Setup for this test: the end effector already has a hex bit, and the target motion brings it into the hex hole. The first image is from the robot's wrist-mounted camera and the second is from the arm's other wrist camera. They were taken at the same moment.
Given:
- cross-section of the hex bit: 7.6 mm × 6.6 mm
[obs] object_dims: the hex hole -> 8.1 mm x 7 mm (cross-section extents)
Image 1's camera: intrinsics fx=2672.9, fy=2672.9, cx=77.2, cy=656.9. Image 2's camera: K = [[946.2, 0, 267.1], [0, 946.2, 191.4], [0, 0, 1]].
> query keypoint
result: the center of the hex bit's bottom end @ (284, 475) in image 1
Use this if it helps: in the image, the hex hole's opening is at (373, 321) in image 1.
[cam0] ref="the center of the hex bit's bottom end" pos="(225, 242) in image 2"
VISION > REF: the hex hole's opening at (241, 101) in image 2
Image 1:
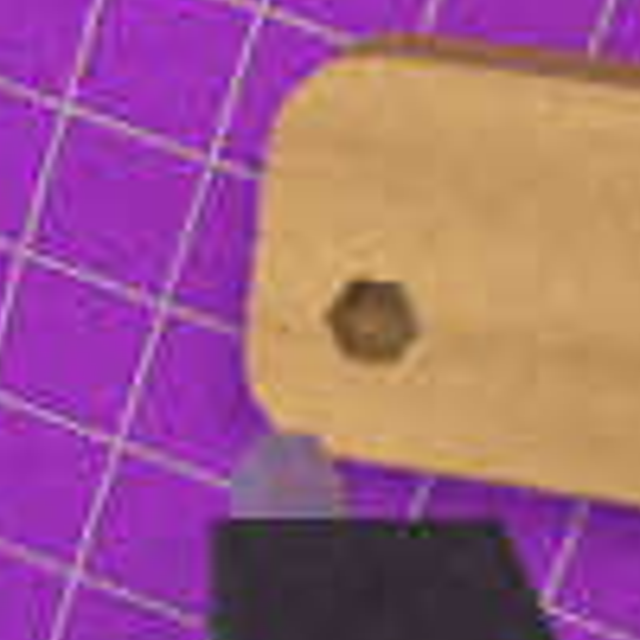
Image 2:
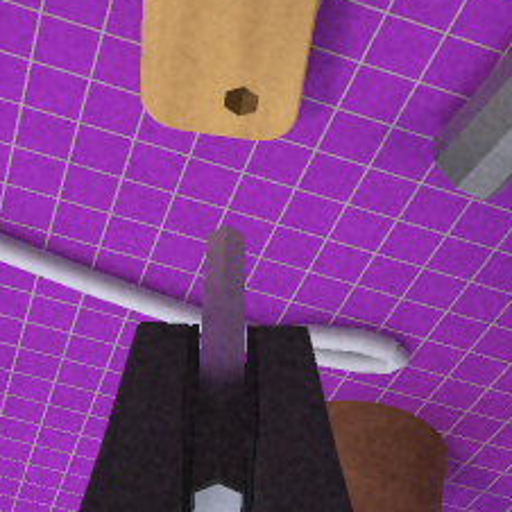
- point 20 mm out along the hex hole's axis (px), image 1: (331, 383)
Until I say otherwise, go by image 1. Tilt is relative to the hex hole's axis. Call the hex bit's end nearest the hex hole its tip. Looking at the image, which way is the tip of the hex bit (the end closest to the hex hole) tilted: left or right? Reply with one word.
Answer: left
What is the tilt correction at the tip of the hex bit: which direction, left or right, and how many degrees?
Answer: Right, 14.7°
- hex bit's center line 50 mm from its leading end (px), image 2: (219, 445)
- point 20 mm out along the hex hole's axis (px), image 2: (231, 165)
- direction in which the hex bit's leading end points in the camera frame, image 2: [-0.02, -0.49, 0.87]
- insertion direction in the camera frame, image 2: [0.08, -0.69, 0.72]
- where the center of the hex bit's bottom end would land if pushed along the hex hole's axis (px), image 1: (375, 336)
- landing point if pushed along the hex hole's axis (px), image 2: (246, 101)
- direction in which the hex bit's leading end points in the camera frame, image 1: [0.00, -0.44, 0.90]
